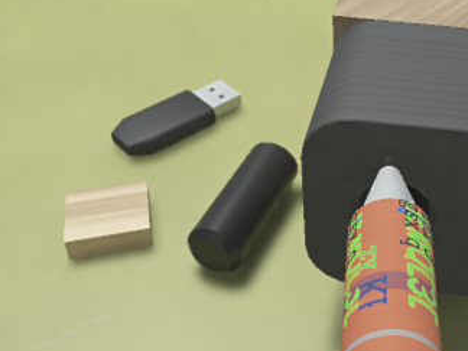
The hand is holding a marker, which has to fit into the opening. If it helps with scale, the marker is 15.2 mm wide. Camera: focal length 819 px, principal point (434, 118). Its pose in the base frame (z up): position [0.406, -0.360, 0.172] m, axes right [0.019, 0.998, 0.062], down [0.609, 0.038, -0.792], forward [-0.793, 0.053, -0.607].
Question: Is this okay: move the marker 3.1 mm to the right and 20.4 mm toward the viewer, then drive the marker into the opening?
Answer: No. That move goes the wrong way. Swing the marker's tail end 6 deg to the left and 9 deg away from the viewer, pivoting on its leading end. Shift the marker 3.1 mm to the right and 20.4 mm away from the viewer. Then push it straight in.

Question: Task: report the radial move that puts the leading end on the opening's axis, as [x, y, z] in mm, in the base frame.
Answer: [0.1, 1.0, -20.6]

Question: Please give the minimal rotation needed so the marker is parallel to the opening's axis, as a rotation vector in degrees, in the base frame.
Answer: [1, 8, -7]

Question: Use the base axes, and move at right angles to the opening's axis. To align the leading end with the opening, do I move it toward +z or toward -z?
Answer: -z
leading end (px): (388, 159)
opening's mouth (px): (393, 213)
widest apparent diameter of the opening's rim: 73 px
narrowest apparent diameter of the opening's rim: 52 px
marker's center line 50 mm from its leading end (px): (391, 330)
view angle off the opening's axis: 44 deg
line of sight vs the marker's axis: 32 deg
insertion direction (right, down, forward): [0.08, -0.60, 0.79]
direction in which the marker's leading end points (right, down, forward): [-0.06, -0.49, 0.87]
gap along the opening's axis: 5.4 mm
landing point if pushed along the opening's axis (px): (392, 143)
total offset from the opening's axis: 20.7 mm
